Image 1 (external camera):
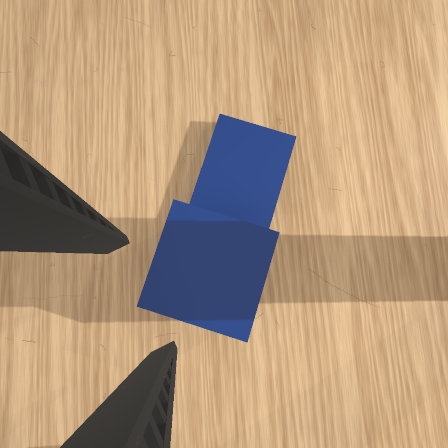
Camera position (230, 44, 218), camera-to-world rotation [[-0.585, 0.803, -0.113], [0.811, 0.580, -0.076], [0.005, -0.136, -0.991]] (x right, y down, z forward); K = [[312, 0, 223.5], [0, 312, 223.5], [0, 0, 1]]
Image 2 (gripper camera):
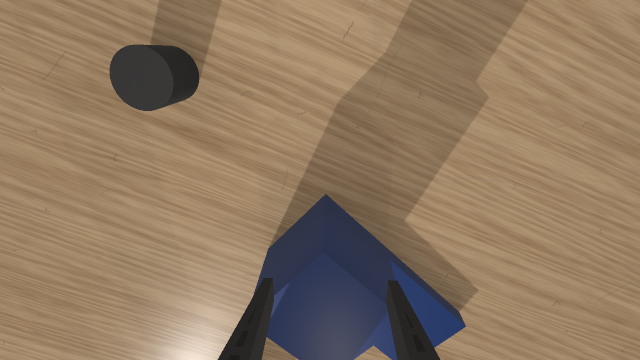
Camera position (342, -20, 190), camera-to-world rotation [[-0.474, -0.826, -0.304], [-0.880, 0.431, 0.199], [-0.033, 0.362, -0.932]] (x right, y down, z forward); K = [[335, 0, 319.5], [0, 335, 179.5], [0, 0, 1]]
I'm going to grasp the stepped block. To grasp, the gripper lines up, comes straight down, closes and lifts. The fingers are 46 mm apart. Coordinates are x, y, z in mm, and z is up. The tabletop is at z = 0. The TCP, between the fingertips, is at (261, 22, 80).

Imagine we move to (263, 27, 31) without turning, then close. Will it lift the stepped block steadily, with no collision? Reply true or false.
false
